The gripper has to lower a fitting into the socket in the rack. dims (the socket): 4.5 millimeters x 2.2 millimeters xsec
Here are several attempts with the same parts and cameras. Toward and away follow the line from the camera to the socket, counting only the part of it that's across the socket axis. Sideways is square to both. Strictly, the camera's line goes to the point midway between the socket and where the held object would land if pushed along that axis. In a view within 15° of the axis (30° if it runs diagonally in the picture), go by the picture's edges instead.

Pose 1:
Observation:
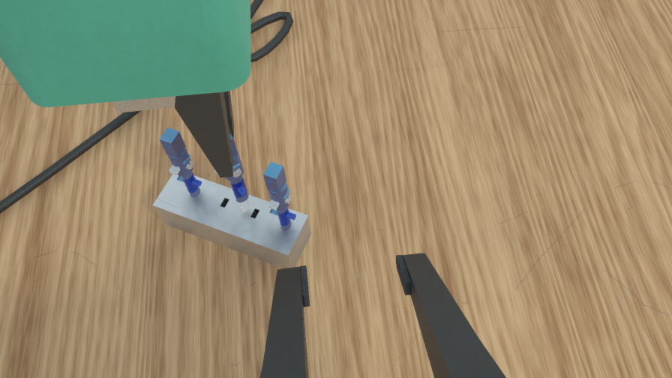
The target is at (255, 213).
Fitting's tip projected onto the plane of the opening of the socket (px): (247, 211)
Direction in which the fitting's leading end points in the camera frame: [0.04, 0.52, 0.85]

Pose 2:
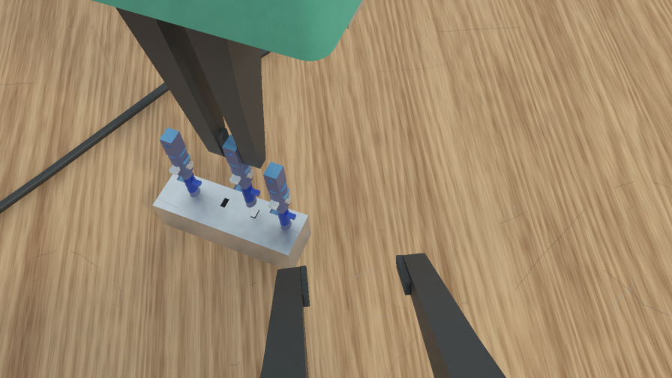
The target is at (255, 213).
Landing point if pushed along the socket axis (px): (255, 213)
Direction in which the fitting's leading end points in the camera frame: [0.04, 0.52, 0.85]

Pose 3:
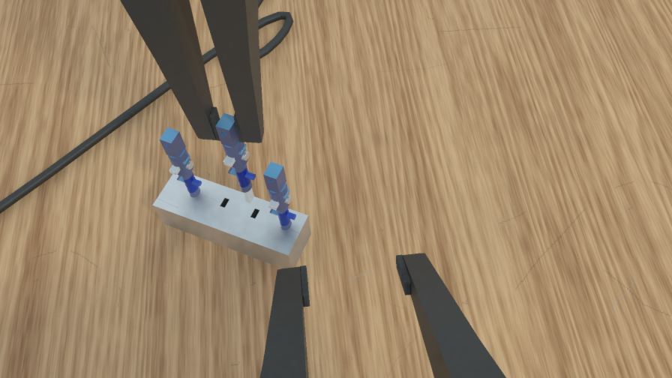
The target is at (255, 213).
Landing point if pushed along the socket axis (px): (254, 213)
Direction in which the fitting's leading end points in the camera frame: [0.04, 0.53, 0.85]

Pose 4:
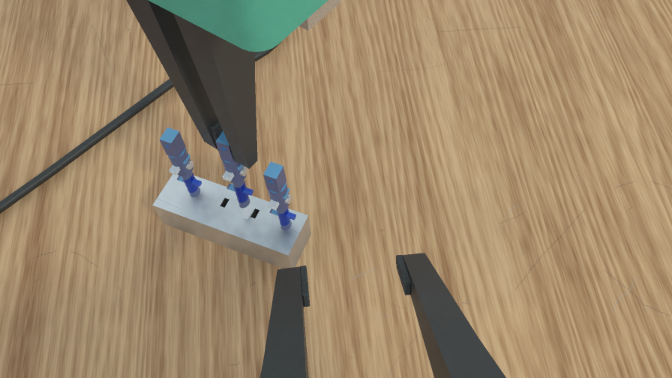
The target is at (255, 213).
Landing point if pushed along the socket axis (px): (248, 215)
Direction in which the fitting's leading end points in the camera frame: [0.04, 0.58, 0.81]

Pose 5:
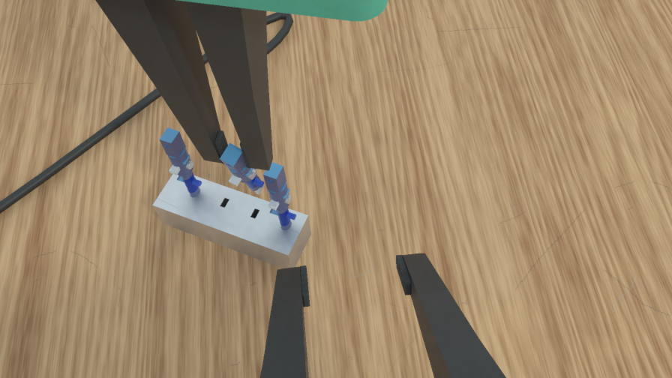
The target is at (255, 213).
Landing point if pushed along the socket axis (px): (266, 213)
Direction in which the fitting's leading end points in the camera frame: [0.06, 0.22, 0.97]

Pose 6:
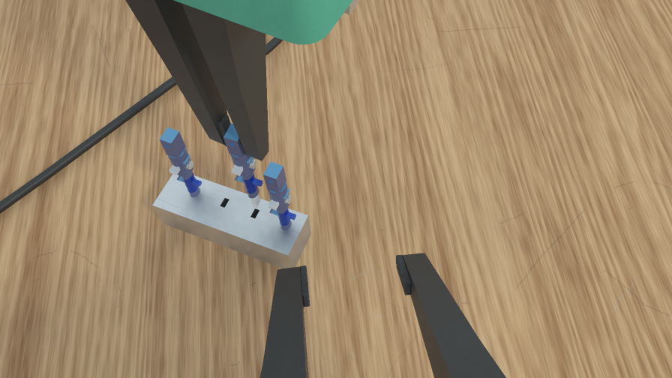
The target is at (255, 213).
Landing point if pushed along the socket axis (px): (260, 215)
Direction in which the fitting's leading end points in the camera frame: [0.04, 0.50, 0.87]

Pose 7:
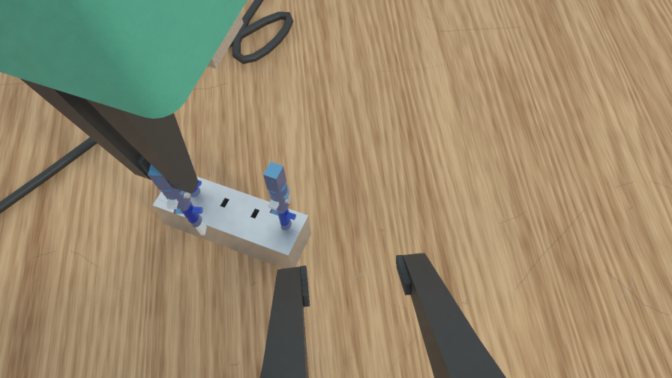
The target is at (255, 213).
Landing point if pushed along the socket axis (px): (210, 245)
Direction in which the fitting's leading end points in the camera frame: [0.11, 0.46, 0.88]

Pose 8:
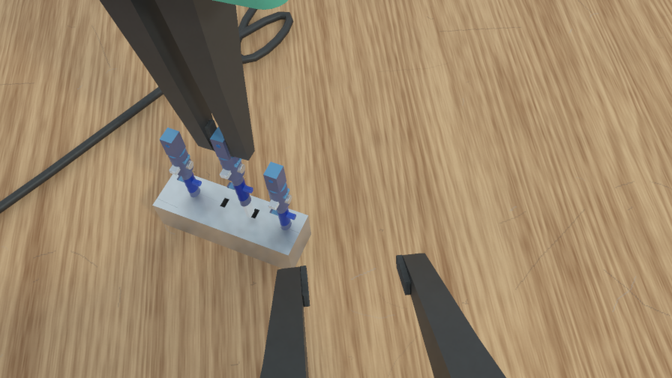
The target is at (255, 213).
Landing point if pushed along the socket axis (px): (251, 217)
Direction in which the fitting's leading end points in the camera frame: [0.10, 0.59, 0.80]
